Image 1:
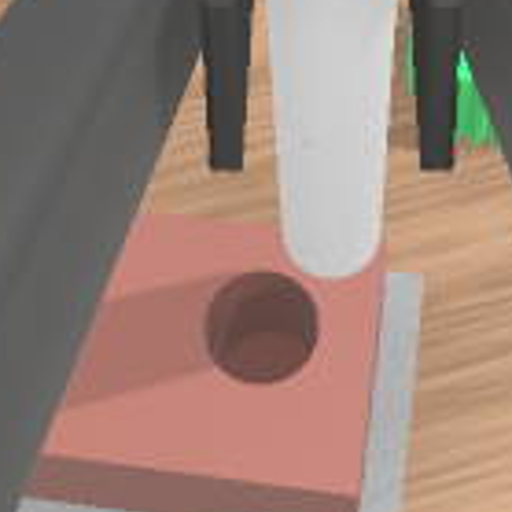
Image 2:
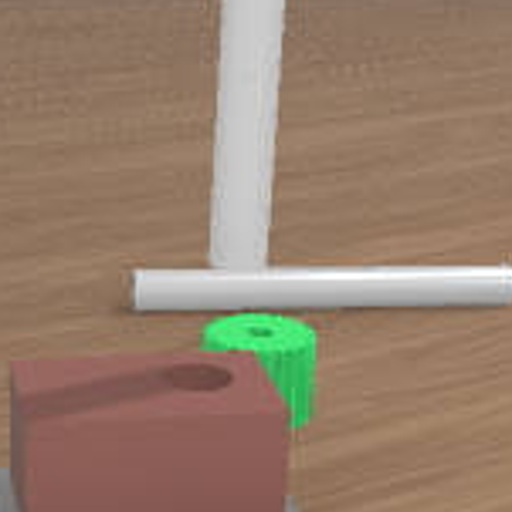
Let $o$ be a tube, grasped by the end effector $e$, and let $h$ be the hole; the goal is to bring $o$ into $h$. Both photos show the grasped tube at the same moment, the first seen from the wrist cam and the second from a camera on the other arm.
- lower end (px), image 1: (331,231)
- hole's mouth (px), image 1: (261,326)
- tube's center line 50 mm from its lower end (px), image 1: (331,38)
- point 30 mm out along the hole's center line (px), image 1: (249,240)
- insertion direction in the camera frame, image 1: [0.01, 0.56, 0.83]
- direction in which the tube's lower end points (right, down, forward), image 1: [0.00, 0.54, 0.84]
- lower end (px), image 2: (237,263)
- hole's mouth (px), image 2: (197,377)
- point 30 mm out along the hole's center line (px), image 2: (202,232)
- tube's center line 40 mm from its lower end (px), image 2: (249,61)
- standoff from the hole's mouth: 22 mm
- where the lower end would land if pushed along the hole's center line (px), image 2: (232,365)
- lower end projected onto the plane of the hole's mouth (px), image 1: (332,294)
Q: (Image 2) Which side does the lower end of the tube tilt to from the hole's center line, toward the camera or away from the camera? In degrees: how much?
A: away, 1.0°
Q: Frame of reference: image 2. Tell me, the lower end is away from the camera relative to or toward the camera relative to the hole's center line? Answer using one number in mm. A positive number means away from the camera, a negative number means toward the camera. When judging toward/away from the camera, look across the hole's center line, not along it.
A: 7
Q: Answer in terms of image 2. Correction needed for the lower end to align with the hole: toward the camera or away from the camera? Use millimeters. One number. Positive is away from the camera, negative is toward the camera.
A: -7
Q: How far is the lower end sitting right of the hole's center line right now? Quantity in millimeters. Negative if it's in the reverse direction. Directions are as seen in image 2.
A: 7
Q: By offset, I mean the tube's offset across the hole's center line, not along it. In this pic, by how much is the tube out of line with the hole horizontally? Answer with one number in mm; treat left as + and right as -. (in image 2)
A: -7 mm
